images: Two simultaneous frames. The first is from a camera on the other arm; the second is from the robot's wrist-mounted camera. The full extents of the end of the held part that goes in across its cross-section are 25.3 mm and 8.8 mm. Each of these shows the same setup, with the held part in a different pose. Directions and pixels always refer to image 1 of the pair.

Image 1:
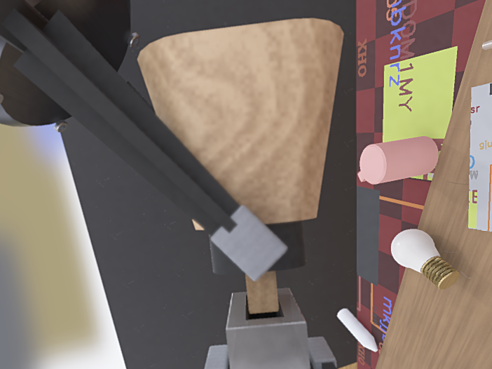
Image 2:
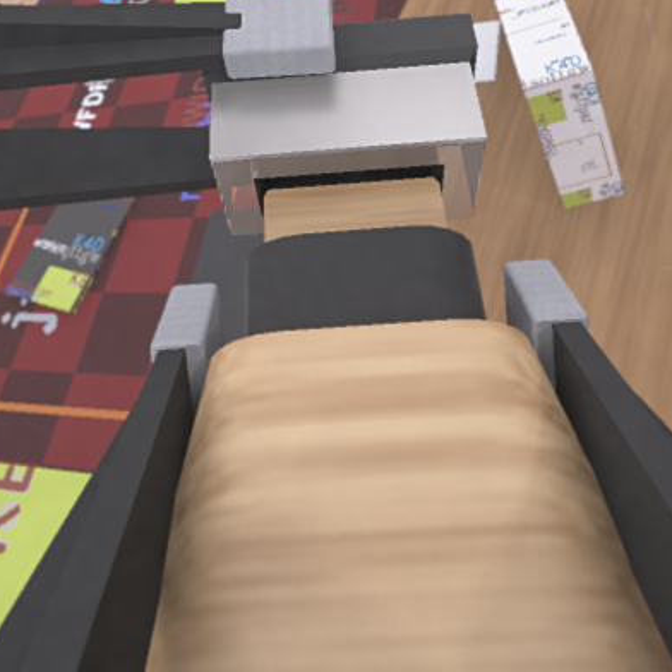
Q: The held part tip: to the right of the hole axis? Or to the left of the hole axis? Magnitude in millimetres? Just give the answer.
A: 0.0 mm
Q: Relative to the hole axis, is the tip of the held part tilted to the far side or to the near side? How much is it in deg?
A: 0°
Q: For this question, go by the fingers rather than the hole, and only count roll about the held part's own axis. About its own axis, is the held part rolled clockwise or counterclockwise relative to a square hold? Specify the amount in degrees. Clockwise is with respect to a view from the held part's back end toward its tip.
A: 0°
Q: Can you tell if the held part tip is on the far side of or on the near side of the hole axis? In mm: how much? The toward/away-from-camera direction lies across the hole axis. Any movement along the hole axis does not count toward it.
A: Far side, 0.2 mm
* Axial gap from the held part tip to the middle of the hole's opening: 1.2 mm

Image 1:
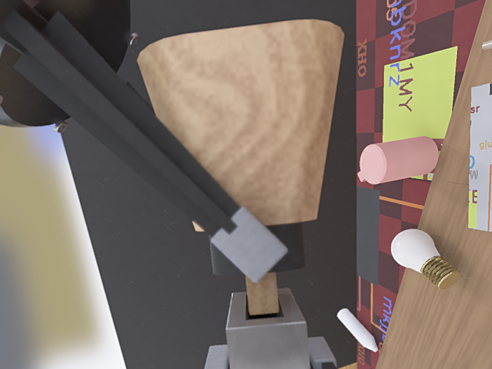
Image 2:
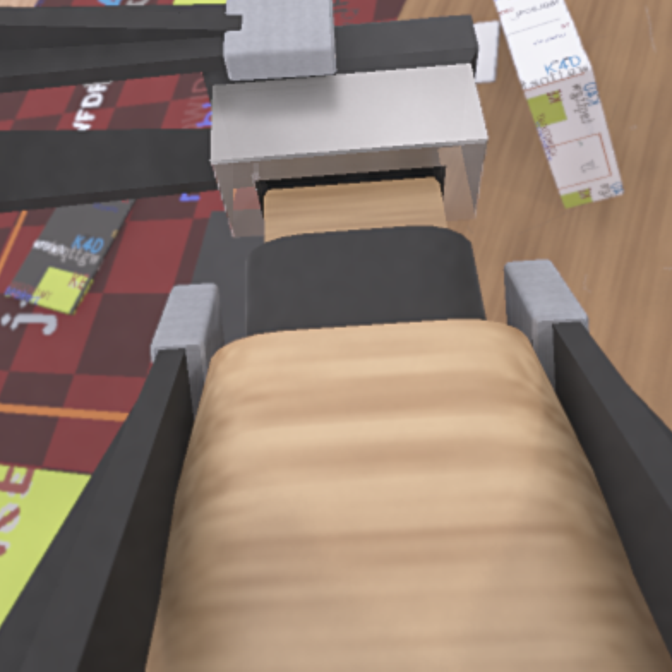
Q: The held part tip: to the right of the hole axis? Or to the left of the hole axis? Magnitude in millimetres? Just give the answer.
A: 0.0 mm
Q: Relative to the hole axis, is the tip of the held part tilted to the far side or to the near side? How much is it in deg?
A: 0°
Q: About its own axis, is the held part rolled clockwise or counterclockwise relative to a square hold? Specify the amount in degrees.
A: 0°
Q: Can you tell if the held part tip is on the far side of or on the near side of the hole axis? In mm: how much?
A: 0.0 mm
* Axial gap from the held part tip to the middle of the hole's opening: 0.9 mm

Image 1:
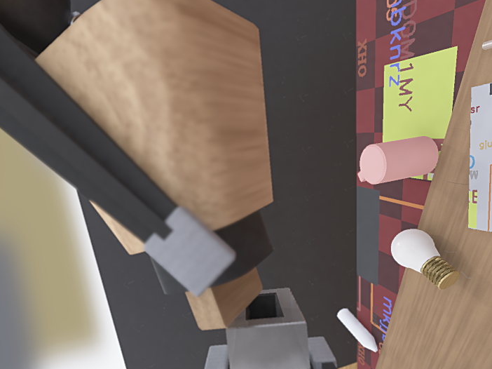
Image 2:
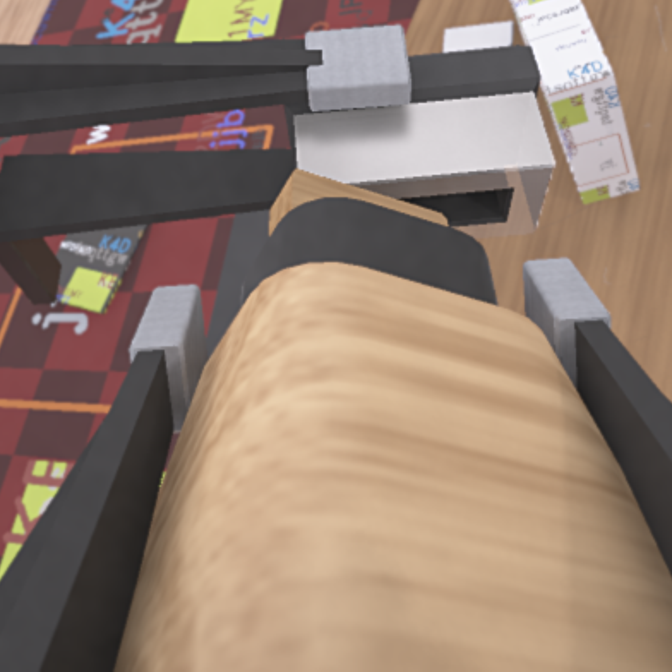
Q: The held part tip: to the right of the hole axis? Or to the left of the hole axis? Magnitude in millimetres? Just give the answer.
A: Left, 9.1 mm
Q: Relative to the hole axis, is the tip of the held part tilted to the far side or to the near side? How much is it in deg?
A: Far side, 3°
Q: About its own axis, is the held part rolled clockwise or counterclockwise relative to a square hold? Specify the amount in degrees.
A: Clockwise, 28°
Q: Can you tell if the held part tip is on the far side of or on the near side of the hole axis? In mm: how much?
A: Near side, 10.6 mm
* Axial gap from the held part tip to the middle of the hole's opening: 2.8 mm
